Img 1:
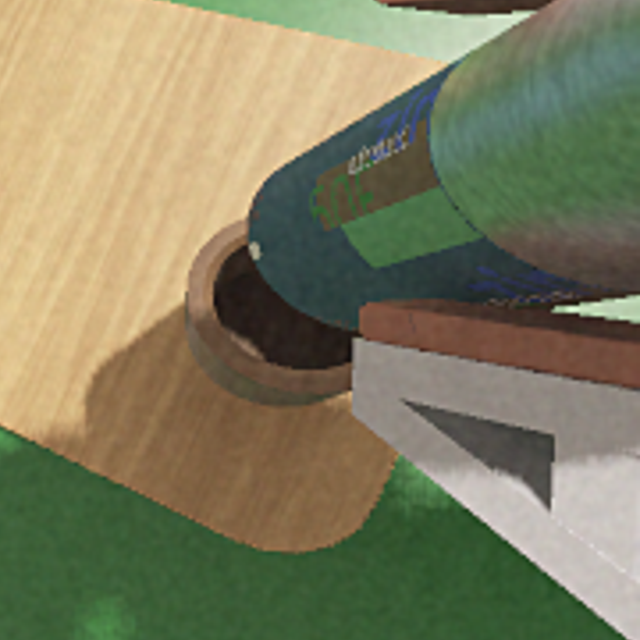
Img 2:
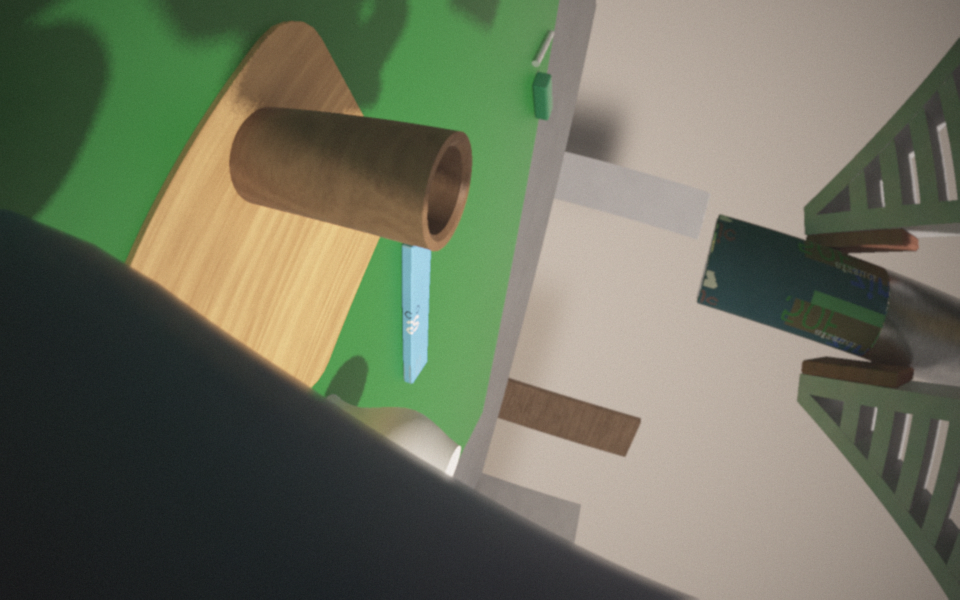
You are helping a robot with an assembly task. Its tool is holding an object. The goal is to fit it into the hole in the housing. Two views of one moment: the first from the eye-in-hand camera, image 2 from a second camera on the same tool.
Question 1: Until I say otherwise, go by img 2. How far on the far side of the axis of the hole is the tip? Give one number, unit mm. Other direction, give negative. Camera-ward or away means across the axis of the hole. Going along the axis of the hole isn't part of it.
0

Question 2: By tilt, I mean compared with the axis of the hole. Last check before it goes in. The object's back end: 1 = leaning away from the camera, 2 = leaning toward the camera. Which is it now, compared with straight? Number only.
2

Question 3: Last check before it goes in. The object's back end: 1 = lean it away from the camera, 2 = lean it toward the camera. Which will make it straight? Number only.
1

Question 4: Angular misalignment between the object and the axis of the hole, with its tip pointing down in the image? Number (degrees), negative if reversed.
1
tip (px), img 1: x=357, y=238
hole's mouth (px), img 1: x=297, y=299
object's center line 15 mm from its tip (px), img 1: x=463, y=200
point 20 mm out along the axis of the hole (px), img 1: x=316, y=273
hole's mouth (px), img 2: x=449, y=191
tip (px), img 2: x=706, y=258
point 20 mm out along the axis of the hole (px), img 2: x=568, y=221
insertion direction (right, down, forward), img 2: [-0.94, -0.28, 0.21]
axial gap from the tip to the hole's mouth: 43 mm
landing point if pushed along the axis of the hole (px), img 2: x=449, y=187
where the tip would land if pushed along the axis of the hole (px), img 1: x=303, y=304

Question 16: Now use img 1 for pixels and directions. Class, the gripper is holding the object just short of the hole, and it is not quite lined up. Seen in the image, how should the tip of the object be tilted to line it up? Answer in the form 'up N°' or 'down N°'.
down 2°

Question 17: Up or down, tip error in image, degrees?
Up 2°

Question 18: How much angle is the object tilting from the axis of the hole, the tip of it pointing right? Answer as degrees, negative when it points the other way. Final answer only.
-13

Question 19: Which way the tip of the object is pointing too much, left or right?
It points too much to the left.
